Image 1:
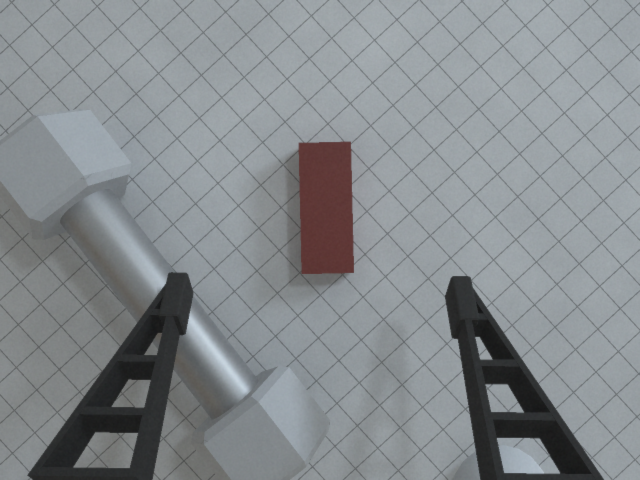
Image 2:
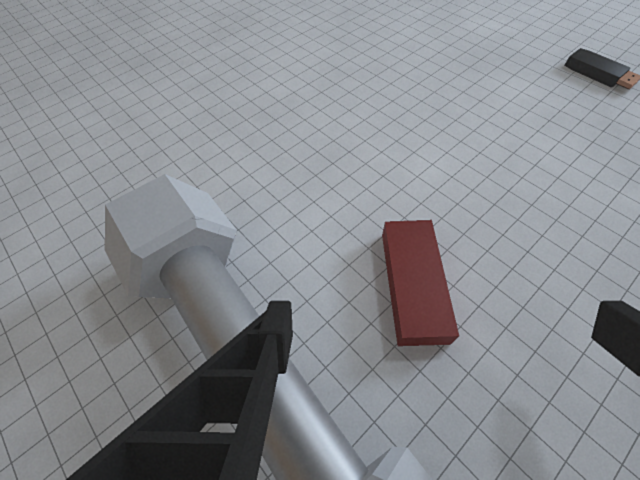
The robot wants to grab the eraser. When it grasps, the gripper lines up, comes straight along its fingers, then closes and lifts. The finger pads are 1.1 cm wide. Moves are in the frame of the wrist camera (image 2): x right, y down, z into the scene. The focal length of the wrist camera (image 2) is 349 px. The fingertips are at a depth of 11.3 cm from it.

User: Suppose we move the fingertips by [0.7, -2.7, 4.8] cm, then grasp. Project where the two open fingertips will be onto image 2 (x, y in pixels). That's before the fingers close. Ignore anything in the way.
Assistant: [315, 237] and [526, 235]

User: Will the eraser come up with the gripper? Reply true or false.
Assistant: true
